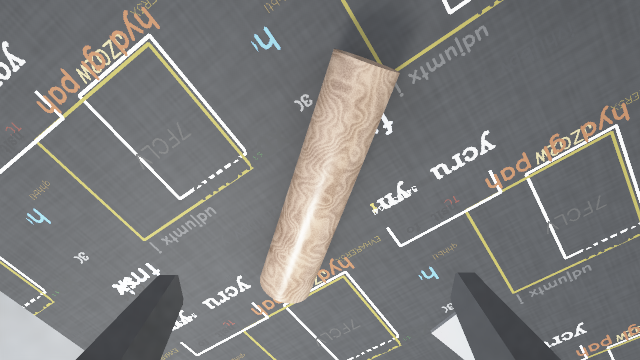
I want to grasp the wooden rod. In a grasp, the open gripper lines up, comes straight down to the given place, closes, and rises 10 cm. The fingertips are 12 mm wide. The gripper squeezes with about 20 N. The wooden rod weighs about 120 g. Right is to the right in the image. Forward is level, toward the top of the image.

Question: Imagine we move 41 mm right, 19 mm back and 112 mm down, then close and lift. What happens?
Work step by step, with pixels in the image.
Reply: Open fingertips: (310, 187) and (448, 186)
Their height above the table: 21 mm
Way in: a finger hits the wooden rod at (310, 206).
Answer: A finger hits the wooden rod on the way in.

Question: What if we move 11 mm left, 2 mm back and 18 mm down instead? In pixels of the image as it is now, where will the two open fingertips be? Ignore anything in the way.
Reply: (169, 256) and (405, 255)

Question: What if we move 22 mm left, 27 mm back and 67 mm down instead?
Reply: (193, 238) and (359, 237)

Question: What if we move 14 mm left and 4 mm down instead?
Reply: (143, 280) and (408, 278)
